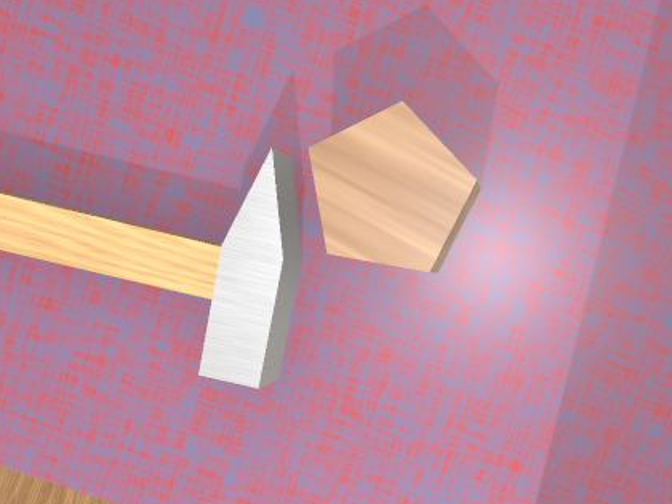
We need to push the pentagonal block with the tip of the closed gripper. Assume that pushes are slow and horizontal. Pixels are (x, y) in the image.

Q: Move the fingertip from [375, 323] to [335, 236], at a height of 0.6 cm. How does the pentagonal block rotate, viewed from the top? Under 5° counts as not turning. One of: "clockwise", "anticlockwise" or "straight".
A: clockwise
